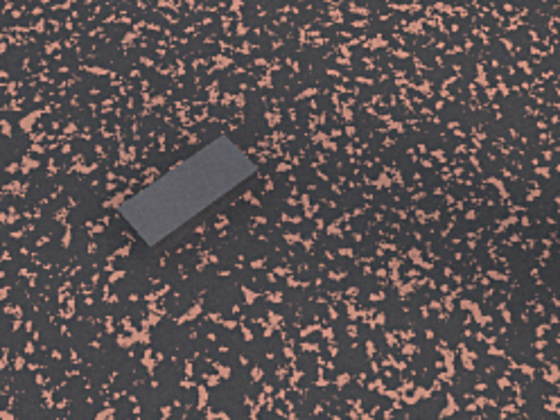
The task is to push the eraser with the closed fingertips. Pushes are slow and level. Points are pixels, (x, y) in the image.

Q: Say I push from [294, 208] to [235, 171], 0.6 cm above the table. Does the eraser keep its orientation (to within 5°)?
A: No

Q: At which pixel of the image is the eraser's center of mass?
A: [189, 195]
